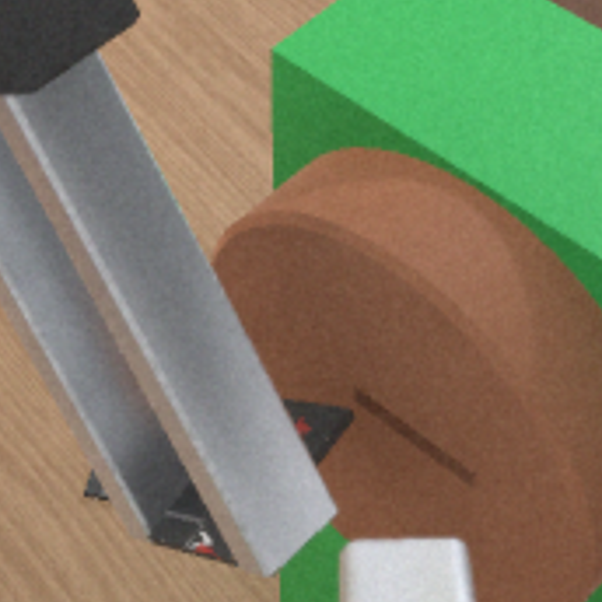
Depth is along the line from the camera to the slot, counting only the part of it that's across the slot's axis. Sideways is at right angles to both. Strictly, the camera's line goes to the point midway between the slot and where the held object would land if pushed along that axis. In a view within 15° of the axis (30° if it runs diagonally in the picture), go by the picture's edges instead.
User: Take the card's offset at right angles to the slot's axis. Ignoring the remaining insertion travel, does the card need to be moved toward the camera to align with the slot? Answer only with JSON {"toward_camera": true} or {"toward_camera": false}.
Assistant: {"toward_camera": true}
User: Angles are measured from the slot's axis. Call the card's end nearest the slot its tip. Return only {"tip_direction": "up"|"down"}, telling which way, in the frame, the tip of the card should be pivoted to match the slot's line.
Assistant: {"tip_direction": "down"}
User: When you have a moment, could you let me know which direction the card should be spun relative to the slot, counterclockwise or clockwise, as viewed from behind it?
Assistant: Clockwise
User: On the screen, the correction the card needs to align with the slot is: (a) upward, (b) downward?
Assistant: (b) downward
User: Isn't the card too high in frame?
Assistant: Yes
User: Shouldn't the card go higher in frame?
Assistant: No
